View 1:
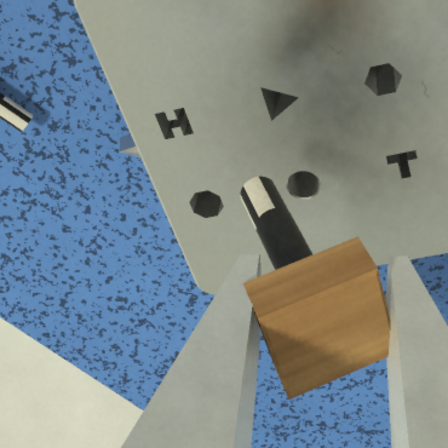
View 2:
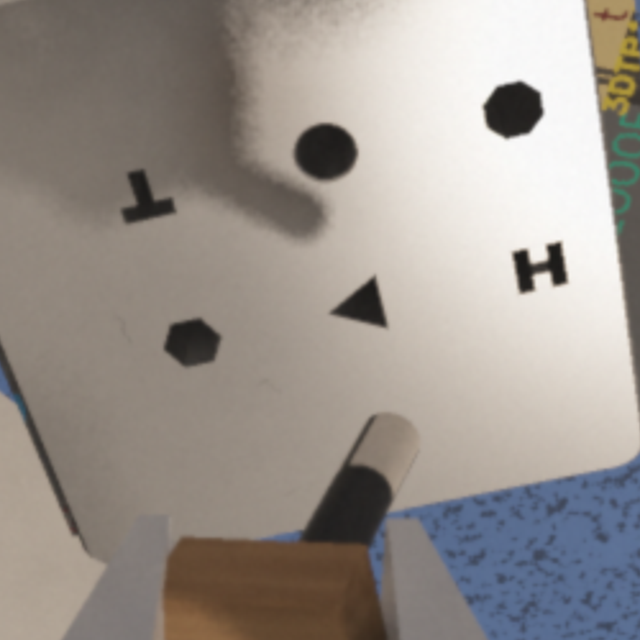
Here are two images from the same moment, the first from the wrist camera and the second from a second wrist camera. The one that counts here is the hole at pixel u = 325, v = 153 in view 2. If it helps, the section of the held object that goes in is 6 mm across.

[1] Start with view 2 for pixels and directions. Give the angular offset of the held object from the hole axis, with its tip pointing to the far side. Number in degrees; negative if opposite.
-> 2
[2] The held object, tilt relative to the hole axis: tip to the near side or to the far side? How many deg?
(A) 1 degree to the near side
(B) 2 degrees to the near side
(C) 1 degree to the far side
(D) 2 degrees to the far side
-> D
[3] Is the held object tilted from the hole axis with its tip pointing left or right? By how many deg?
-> right, 20 degrees
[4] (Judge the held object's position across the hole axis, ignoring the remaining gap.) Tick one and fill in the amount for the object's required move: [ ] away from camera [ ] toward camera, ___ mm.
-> Toward camera, 18.4 mm
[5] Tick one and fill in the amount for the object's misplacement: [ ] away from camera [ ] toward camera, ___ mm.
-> Away from camera, 18.4 mm
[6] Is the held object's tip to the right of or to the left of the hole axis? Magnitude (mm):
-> right, 4.0 mm
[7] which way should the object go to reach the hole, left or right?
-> left
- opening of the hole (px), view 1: [303, 185]
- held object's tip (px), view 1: [258, 192]
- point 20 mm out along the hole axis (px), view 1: [299, 246]
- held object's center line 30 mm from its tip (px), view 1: [317, 308]
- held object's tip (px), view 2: [391, 437]
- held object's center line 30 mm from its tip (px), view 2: [286, 631]
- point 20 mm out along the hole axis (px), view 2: [331, 237]
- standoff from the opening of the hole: 28.4 mm
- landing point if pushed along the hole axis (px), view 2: [375, 297]
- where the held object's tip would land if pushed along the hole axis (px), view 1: [270, 107]
